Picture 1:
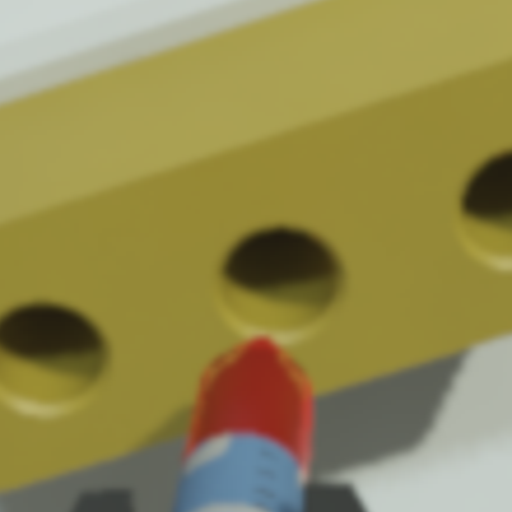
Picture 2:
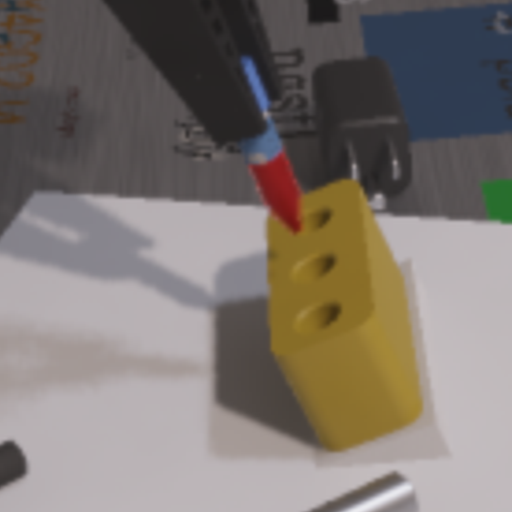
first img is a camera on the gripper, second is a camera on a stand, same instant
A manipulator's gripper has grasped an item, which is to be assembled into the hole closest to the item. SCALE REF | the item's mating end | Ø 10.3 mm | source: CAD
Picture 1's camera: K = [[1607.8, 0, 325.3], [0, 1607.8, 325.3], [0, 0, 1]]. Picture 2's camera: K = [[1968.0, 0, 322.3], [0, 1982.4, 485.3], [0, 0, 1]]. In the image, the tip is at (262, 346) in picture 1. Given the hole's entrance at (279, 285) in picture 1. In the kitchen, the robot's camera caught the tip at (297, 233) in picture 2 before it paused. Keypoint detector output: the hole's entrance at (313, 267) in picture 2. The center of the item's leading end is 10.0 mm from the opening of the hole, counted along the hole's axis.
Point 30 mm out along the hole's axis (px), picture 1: (298, 455)
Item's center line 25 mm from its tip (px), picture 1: (241, 497)
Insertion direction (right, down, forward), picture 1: [-0.08, -0.49, 0.87]
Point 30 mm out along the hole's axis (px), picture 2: (267, 176)
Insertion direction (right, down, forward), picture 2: [0.40, 0.72, 0.57]
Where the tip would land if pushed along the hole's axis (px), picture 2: (312, 263)
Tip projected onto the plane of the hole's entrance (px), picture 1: (258, 295)
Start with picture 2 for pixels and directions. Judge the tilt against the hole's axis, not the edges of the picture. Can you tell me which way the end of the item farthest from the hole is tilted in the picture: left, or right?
Right
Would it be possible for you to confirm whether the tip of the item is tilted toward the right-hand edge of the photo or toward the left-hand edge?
It is tilted toward the left-hand edge.
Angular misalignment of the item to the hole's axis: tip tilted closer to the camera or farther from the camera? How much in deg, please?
Closer, 5 degrees
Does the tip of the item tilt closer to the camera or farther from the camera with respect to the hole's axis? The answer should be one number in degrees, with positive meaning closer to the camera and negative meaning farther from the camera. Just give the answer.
+5
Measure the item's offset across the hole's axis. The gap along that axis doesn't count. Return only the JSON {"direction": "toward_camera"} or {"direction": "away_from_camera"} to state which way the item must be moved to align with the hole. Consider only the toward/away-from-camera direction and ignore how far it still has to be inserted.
{"direction": "toward_camera"}
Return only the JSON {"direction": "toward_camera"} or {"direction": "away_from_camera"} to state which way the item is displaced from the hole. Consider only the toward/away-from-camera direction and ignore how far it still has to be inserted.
{"direction": "away_from_camera"}
